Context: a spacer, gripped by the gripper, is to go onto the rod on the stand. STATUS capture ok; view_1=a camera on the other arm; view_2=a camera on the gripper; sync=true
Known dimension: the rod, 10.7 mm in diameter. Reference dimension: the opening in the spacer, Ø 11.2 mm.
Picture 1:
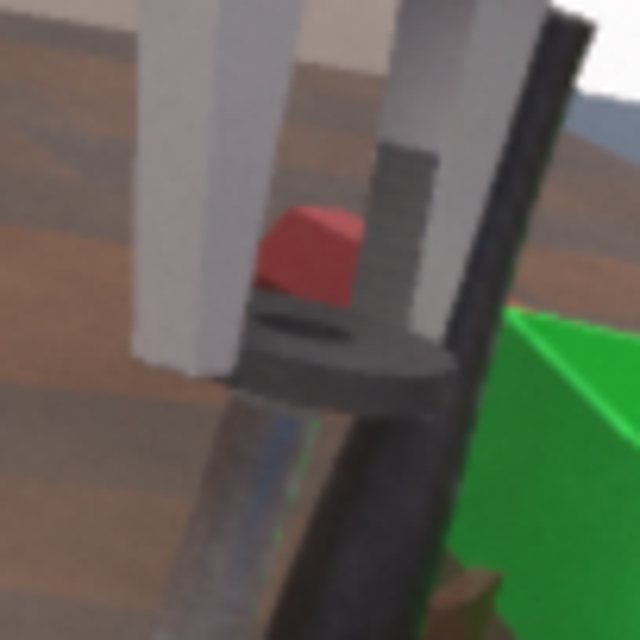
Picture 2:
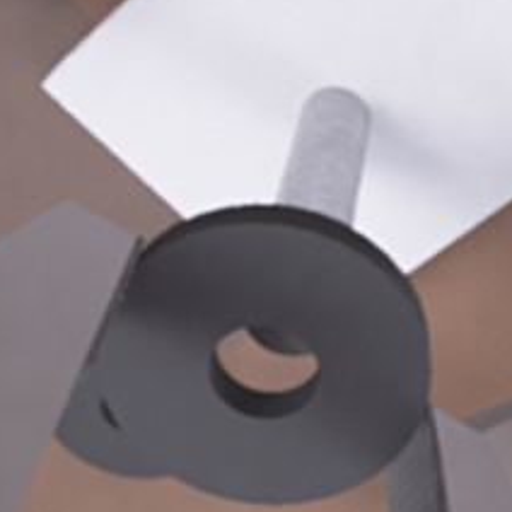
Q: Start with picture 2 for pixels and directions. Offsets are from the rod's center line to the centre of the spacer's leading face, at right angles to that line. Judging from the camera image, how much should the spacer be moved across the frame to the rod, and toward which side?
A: 1.4 mm toward the right
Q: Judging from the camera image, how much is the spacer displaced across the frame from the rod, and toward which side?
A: 1.4 mm toward the left
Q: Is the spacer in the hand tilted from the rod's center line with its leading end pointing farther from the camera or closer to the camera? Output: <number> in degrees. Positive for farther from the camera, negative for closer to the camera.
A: 5.0
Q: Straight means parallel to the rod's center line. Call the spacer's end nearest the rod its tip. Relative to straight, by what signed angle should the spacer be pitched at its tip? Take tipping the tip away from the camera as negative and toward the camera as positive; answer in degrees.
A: +5.0°
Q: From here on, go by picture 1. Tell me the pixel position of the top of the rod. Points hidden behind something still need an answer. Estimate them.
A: [276, 401]
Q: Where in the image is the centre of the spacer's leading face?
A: [293, 369]
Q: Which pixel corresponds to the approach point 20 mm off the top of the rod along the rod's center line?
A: [329, 238]
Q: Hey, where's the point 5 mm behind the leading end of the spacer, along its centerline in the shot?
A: [303, 327]
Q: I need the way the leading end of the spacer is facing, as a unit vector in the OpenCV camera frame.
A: [-0.17, 0.96, 0.22]
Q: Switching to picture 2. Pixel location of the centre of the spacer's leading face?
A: [269, 347]
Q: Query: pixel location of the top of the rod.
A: [289, 317]
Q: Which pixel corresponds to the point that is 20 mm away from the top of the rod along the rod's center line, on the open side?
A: [261, 442]
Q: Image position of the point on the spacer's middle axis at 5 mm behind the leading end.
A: [263, 373]
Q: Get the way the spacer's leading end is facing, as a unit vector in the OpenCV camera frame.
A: [0.05, -0.44, 0.90]
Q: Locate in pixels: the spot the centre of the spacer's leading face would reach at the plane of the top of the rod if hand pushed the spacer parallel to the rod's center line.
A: [275, 321]
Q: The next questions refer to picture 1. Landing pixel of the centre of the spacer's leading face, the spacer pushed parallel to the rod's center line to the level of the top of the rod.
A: [281, 407]
